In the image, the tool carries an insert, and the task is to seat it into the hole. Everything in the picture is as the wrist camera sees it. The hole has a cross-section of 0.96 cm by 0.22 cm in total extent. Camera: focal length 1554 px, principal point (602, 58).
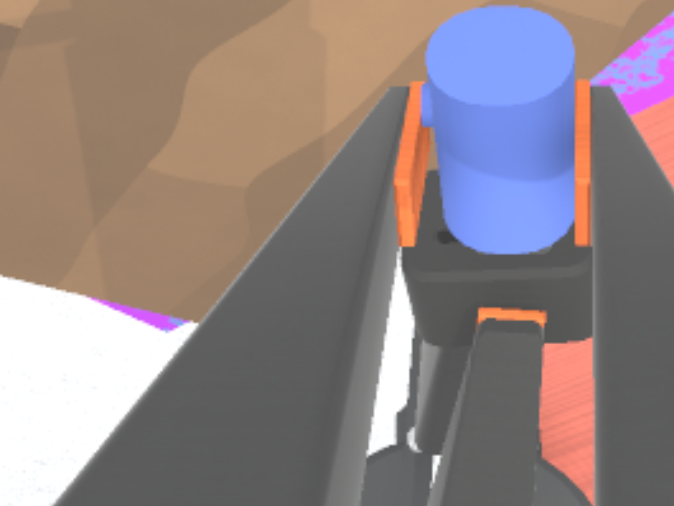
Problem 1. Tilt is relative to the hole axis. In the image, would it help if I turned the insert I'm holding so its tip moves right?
Yes
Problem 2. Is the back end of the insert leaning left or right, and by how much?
Right, 2.8°
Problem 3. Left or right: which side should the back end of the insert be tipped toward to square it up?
Left
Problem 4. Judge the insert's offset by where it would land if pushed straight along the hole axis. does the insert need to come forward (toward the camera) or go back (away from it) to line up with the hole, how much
back, 8.2 mm
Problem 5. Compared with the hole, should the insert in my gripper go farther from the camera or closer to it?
It should go farther from the camera.
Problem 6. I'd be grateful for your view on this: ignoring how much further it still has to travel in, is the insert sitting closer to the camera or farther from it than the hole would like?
closer
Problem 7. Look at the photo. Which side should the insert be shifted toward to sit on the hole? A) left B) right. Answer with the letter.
A
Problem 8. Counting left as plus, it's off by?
-4.6 mm
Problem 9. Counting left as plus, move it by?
4.6 mm
